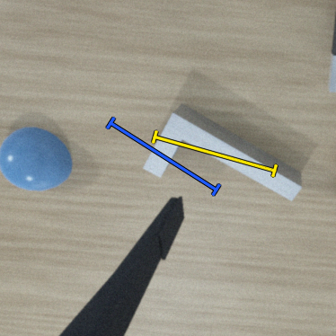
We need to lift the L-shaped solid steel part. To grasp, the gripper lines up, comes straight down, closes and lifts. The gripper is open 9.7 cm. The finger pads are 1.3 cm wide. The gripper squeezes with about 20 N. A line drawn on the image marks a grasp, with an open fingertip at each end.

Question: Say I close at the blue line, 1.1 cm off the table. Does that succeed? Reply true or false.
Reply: true
